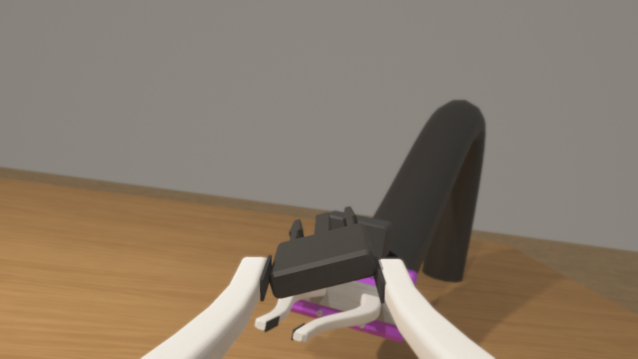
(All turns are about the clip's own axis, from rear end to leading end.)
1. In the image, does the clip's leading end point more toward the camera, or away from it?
away
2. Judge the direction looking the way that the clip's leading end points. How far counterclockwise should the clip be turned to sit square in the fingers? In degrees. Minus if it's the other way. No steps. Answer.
-15.7
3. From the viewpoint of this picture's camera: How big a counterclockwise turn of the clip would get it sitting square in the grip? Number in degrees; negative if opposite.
-15.7
